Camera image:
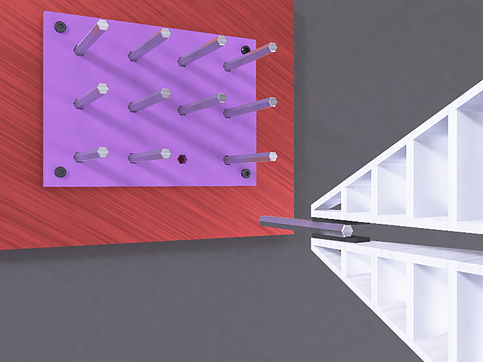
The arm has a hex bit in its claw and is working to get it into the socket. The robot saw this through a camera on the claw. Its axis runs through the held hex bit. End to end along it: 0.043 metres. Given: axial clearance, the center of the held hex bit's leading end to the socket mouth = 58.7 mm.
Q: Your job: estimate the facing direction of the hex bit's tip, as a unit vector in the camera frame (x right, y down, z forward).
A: [-0.46, 0.00, 0.89]
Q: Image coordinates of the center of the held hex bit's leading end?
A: [263, 220]
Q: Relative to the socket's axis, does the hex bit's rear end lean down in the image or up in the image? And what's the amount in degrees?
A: up, 0.2°
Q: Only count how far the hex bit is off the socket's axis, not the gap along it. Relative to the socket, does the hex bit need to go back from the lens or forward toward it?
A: Forward toward the lens, 5.7 mm.
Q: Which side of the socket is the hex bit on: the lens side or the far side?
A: the far side
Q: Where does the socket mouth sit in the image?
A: [182, 159]
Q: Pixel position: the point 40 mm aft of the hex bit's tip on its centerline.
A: [339, 229]
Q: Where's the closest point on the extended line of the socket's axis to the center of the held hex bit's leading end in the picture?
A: [249, 152]
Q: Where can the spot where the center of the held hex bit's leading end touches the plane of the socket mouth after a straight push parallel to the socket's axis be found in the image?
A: [194, 211]
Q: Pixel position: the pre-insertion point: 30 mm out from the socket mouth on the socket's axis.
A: [212, 156]
